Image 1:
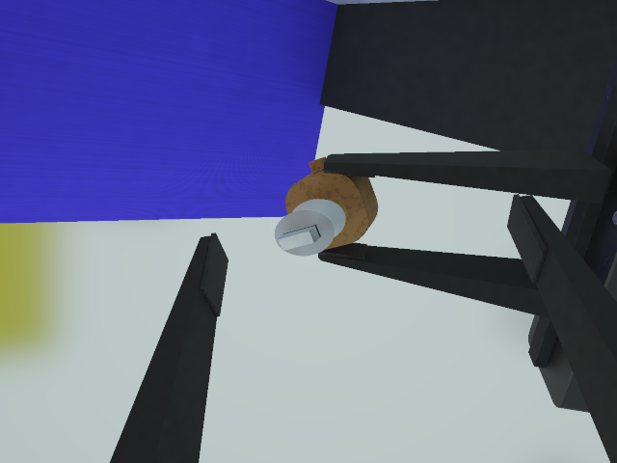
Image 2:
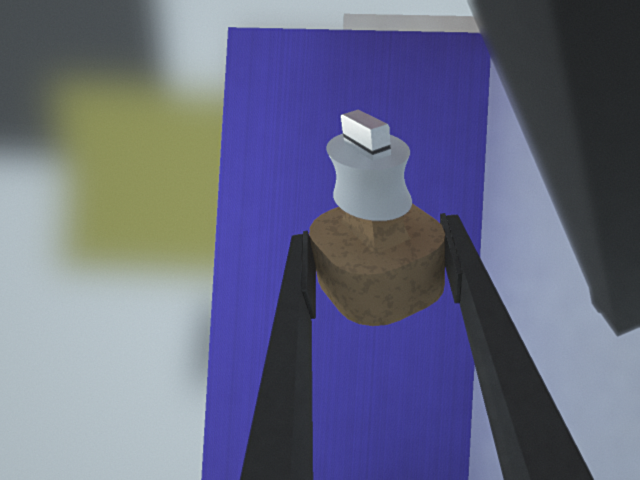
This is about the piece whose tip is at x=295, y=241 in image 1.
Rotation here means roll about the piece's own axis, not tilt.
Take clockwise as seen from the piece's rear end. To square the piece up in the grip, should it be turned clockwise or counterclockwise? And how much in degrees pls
counterclockwise, 27°

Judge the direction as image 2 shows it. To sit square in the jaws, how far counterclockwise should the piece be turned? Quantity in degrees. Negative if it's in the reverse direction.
-27

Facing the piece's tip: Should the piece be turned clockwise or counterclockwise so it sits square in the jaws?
clockwise
